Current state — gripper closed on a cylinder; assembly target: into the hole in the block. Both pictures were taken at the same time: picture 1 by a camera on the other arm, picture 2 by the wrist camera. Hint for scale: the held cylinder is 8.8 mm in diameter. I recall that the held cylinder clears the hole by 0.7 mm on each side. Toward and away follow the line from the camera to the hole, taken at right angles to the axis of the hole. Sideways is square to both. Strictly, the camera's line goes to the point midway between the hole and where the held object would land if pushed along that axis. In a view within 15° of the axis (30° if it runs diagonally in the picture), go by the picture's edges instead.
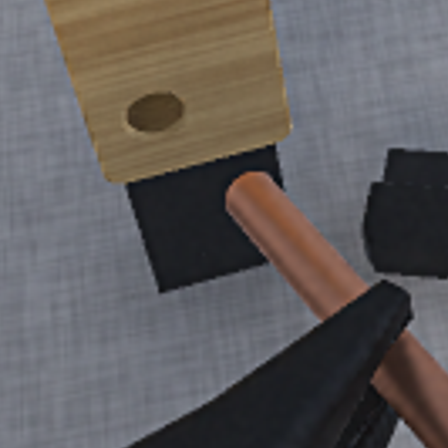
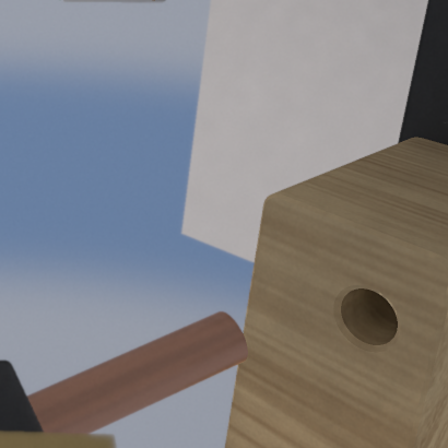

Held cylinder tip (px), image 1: (249, 194)
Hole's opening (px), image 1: (156, 116)
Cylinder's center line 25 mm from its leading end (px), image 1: (323, 279)
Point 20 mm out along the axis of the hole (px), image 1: (177, 204)
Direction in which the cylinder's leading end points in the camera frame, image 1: [-0.52, -0.42, 0.75]
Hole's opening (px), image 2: (365, 318)
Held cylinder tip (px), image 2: (230, 336)
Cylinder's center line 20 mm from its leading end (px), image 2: (127, 383)
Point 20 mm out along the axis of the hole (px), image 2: (303, 359)
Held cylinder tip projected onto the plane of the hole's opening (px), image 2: (304, 295)
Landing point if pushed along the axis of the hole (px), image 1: (221, 95)

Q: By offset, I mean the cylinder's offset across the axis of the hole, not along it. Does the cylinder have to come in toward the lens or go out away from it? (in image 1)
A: out

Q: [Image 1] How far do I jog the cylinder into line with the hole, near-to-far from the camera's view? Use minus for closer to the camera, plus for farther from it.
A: +1.0 mm

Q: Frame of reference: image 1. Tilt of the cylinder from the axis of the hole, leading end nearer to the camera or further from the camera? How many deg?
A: Further, 13°

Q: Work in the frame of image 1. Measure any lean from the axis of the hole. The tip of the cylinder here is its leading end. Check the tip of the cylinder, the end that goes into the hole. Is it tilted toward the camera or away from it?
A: Away from it

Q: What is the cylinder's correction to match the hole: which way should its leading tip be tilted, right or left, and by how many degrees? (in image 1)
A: Right, 16 degrees

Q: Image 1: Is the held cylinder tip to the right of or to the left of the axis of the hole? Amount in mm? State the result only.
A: Right, 11.7 mm

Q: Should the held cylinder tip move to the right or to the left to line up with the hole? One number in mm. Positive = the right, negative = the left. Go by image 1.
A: -11.7

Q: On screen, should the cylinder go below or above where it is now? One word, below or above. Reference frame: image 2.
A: below

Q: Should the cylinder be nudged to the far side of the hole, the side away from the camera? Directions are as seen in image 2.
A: No

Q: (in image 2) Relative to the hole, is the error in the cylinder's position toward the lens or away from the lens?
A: Away from the lens
